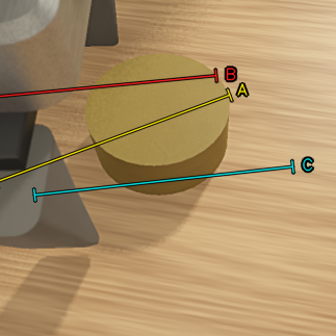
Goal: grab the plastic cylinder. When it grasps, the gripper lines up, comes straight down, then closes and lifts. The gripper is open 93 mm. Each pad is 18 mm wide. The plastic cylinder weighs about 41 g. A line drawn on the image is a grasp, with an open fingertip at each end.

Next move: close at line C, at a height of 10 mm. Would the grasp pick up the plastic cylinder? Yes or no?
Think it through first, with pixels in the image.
Open fingertips: (34, 195) and (292, 166)
Way in: clear.
The fingers overlap it by 11 mm from their tips.
They meet a corner or a slope.
That's too steep for friction to hold.
Answer: No
